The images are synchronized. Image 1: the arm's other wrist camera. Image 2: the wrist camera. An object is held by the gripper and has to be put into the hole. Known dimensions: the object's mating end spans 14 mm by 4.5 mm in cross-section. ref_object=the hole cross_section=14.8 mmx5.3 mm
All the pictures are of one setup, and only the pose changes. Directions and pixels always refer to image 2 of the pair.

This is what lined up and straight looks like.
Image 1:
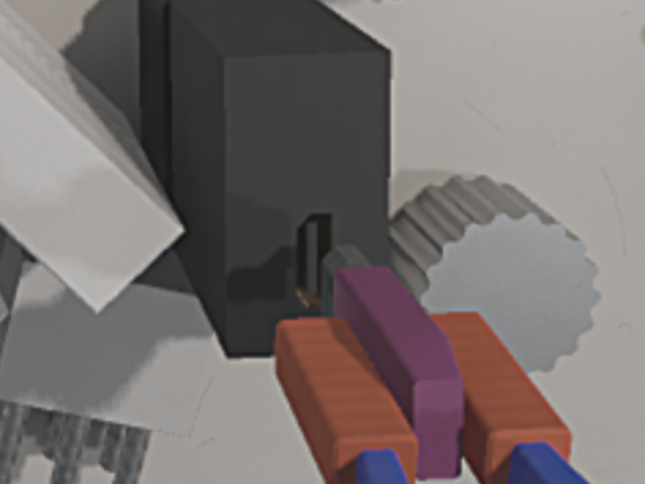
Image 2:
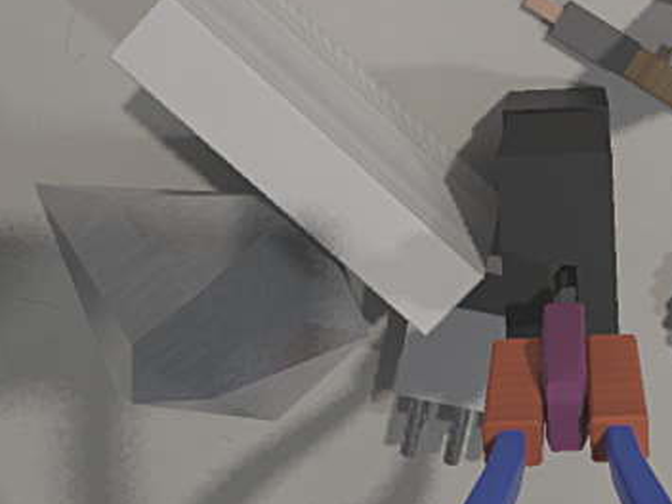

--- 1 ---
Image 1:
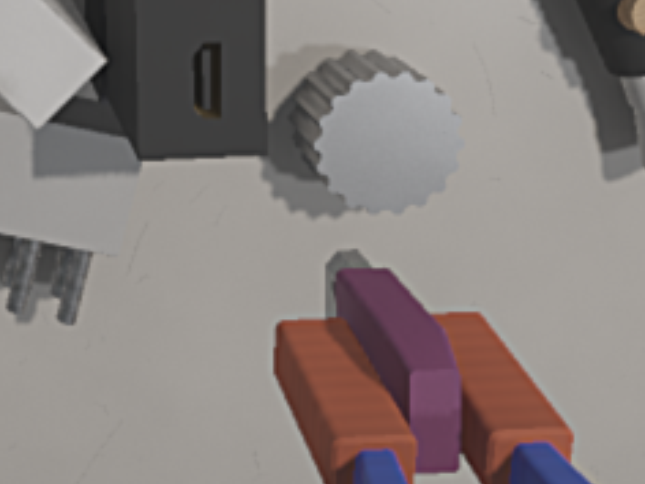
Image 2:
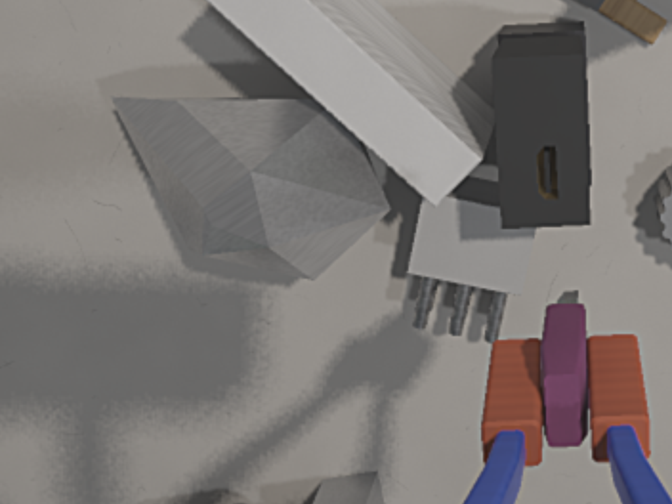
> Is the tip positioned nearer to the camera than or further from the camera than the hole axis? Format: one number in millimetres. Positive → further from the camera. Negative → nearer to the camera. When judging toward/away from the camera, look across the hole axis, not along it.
13
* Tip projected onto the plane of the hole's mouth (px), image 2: (568, 222)
